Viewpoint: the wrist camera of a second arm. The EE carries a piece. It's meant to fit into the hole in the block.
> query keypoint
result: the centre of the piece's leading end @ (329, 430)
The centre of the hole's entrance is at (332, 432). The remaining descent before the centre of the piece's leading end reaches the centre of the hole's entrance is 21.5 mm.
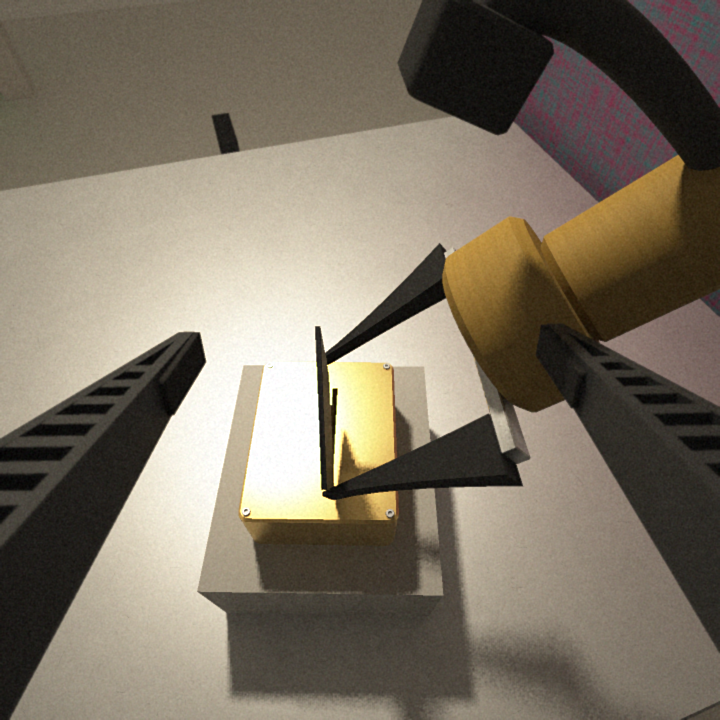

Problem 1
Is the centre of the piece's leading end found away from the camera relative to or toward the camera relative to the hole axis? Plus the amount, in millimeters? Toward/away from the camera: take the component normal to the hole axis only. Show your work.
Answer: Leading end at (329, 430), hole at (332, 432)
Gap along the axis ≈ 21.5 mm
Pushed straight in, it lands at (331, 446)
Its miss has a component of 13.7 px toward the camera
Scale that way ≈ 1.37 px/mm
Offset = 13.7 / 1.37 = 10.0 mm
Answer: 10.0 mm toward
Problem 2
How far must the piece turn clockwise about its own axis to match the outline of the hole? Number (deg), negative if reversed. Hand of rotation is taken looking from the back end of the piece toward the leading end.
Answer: 5
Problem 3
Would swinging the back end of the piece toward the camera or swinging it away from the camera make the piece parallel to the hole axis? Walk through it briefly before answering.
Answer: Leading end at (329, 430)
50 mm back along its center line: (325, 419)
If it were straight, that would be at (324, 385)
The difference has a component of 30.1 px toward the camera
At about 1.64 px/mm, that's 30.1 / 1.64 = 18.4 mm
Its back end leans asin(18.4 / 50) = 22° that way, so its leading end points away from the camera
Answer: Away
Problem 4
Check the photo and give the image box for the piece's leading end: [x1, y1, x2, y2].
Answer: [325, 376, 334, 488]
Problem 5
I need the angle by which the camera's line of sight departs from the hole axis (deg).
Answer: 28
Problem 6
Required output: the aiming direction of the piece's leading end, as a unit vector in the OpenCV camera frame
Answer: [-0.02, 0.26, 0.96]
